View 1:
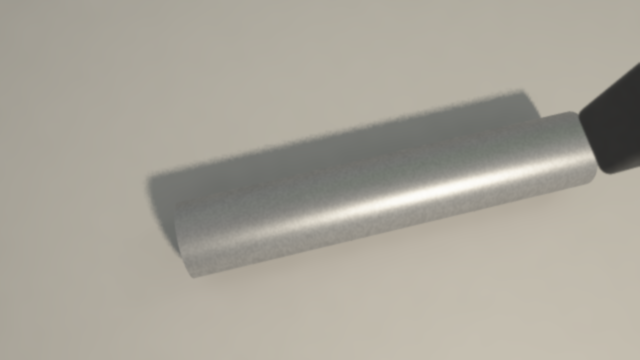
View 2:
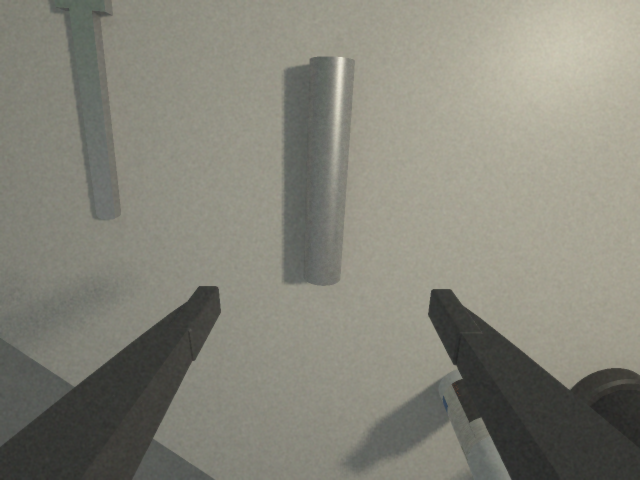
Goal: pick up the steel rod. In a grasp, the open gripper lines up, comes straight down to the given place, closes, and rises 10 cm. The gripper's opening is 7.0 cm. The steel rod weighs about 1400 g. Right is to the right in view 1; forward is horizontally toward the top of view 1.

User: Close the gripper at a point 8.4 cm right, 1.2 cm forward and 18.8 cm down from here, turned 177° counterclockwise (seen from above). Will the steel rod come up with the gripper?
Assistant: No.
